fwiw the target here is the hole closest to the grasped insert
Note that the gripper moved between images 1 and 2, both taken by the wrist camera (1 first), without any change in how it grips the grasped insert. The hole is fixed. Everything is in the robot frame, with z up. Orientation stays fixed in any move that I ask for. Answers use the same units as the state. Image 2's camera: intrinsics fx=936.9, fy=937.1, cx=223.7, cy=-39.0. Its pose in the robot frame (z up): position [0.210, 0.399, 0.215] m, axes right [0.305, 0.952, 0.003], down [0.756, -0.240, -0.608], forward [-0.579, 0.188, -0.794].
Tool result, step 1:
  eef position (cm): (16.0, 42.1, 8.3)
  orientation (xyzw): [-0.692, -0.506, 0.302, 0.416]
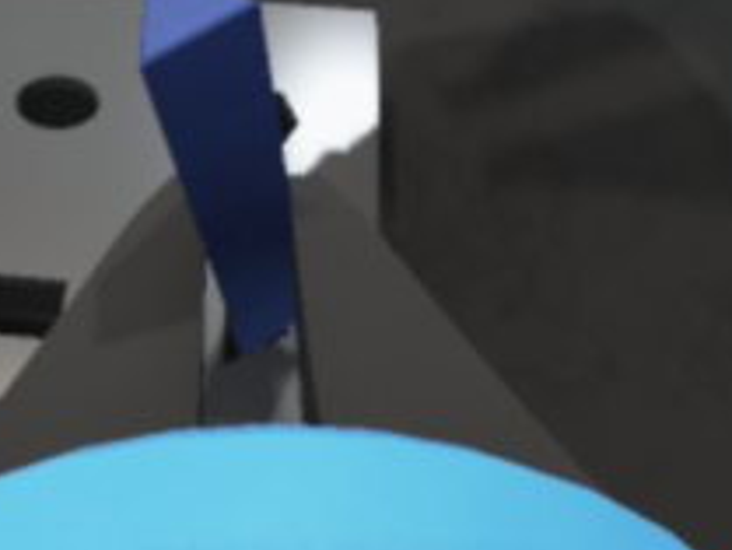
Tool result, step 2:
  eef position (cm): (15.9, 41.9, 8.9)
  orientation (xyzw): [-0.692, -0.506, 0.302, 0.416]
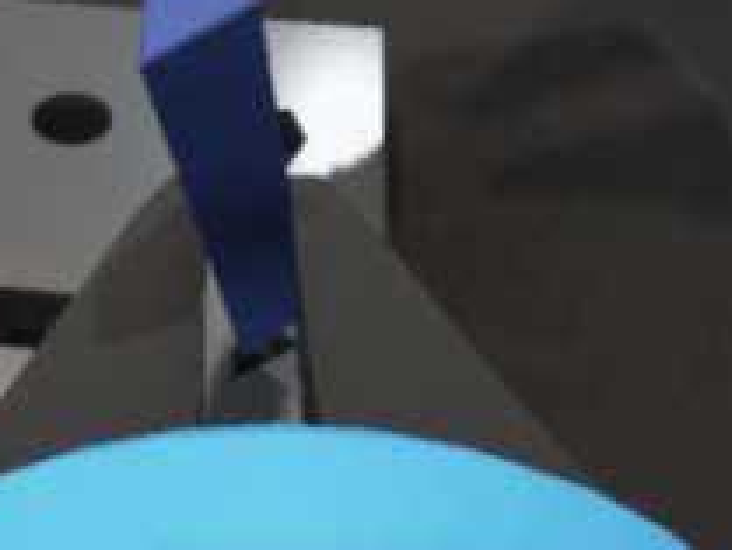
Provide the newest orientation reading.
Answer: [-0.692, -0.506, 0.302, 0.416]
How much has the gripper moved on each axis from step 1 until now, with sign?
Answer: (-0.1, -0.2, 0.6)
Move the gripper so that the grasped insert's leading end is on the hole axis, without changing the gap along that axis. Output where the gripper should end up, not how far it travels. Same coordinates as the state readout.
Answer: (15.9, 41.8, 8.9)
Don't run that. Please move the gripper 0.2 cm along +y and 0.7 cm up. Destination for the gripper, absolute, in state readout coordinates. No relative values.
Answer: (15.9, 42.1, 9.6)
